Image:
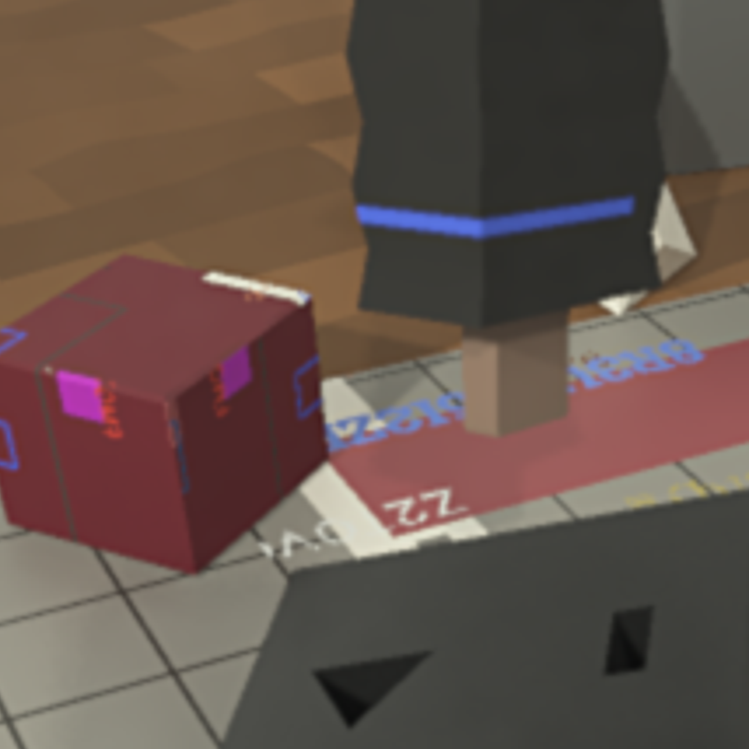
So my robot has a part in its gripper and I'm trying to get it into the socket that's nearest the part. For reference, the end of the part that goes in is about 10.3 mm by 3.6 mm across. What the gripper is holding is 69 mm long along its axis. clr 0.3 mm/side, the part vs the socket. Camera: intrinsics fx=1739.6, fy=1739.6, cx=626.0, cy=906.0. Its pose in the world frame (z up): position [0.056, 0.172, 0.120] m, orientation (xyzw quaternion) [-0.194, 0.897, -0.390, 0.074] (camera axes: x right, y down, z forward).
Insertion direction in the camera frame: [0.24, 0.72, 0.65]
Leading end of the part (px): [517, 424]
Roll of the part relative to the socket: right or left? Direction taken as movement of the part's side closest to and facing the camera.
Left
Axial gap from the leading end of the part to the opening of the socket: 24.1 mm
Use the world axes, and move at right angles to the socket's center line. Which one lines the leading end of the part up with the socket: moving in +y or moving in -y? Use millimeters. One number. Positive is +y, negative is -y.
-2.1
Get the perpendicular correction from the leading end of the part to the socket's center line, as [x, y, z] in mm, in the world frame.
[-3.2, -2.1, 1.0]
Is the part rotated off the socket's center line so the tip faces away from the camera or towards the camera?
Towards
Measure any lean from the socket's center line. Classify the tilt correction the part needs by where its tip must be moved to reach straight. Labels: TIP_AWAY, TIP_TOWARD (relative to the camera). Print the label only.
TIP_AWAY
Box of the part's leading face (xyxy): [466, 411, 566, 437]
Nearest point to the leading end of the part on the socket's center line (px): [561, 410]
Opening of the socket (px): [629, 640]
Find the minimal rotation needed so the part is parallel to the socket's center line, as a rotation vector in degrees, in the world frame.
[-18, 8, 4]
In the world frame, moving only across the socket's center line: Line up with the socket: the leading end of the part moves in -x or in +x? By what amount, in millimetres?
3.2 mm -x
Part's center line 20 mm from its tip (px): [516, 173]
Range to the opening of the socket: 16.8 cm
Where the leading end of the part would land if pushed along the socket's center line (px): [588, 652]
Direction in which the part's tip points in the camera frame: [-0.03, 0.88, 0.47]
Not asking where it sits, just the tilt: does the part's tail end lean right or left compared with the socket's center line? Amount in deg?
17 degrees right
